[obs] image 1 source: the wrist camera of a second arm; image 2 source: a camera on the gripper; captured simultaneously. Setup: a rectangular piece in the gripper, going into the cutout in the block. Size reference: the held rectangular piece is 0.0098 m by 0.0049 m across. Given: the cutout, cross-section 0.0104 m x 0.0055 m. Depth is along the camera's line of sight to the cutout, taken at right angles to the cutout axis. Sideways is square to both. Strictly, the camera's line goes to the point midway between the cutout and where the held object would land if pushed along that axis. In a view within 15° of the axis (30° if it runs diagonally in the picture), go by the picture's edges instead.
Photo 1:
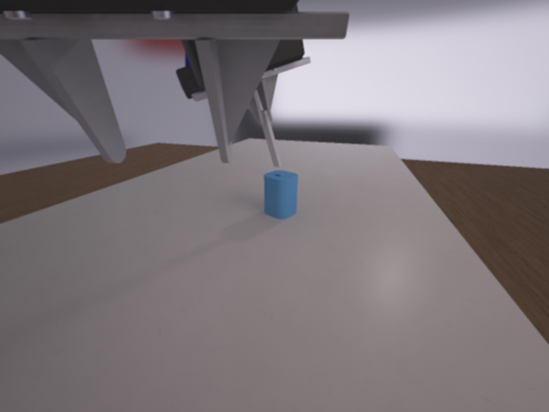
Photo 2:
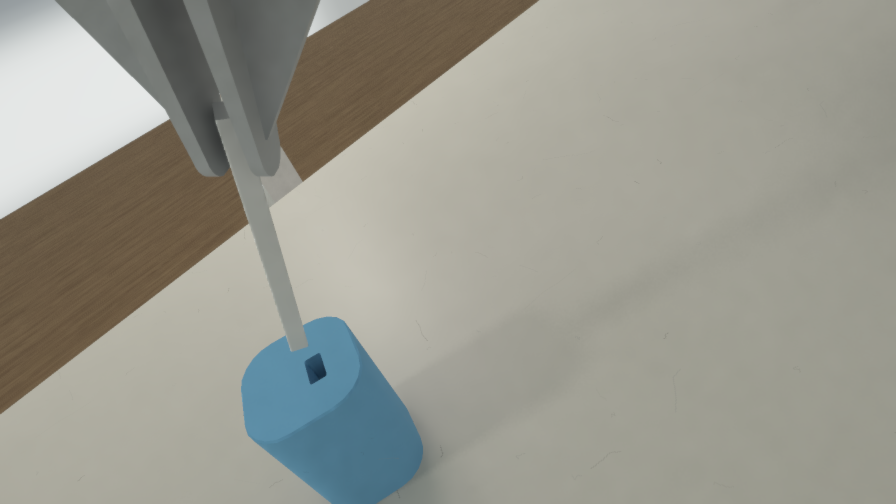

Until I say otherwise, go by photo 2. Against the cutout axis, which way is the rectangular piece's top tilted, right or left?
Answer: Right

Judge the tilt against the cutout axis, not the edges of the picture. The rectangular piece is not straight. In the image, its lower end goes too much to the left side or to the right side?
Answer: left

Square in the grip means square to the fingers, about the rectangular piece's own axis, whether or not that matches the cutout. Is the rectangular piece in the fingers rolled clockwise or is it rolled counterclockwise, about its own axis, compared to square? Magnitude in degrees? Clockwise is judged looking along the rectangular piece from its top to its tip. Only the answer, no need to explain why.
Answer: Counterclockwise, 25 degrees
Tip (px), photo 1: (277, 166)
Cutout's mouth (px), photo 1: (277, 175)
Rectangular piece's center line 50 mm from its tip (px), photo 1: (266, 126)
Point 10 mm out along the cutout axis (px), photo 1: (277, 167)
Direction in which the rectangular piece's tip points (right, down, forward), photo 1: [0.26, 0.81, 0.52]
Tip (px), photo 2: (296, 337)
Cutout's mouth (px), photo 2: (315, 368)
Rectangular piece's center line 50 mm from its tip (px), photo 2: (250, 185)
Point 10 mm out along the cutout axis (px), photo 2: (298, 348)
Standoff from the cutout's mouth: 12.6 mm
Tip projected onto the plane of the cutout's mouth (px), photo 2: (317, 361)
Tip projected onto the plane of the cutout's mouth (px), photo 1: (277, 175)
